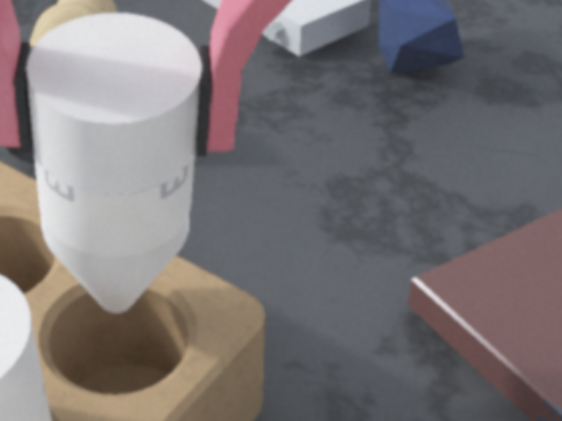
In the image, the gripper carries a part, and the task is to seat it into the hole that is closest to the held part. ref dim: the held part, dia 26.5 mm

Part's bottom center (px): x=116, y=299
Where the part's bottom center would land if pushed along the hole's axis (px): x=116, y=301
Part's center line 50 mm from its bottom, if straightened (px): x=93, y=90
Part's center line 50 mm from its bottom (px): x=114, y=112
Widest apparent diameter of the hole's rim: 141 px
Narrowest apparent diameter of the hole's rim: 108 px

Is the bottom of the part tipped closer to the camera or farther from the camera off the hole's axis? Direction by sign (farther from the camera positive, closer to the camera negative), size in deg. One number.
+7.3

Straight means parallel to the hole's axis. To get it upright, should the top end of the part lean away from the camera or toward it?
away

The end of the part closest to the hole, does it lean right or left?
It leans left.

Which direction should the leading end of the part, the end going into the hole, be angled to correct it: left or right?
right
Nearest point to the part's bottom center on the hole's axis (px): x=117, y=328
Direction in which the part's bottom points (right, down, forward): [0.01, 0.73, 0.69]

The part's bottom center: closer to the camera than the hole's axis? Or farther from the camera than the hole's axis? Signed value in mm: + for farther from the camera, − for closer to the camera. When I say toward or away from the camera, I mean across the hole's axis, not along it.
+7.5

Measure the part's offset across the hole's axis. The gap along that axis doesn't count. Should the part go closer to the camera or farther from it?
Closer
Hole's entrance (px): x=117, y=330
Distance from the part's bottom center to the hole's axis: 7.6 mm
